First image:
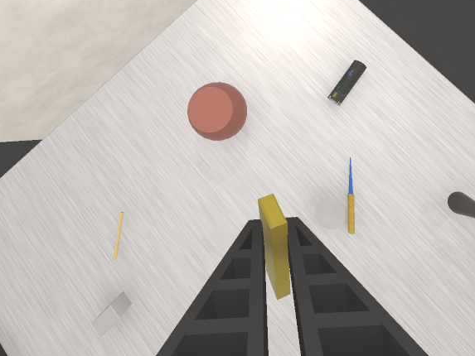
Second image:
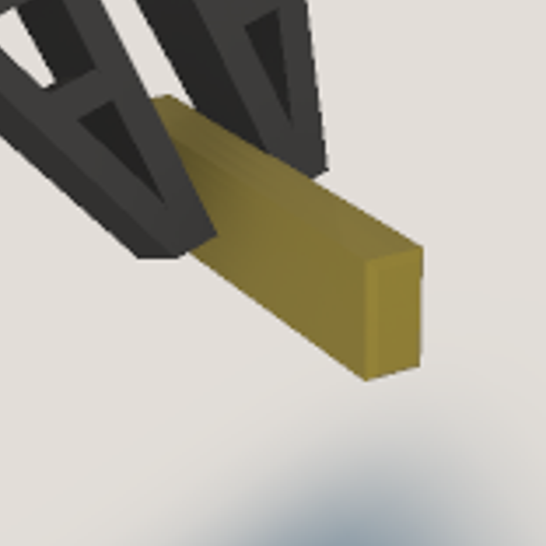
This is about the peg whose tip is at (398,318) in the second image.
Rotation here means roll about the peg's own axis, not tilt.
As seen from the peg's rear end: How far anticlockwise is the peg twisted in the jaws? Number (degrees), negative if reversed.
18.4
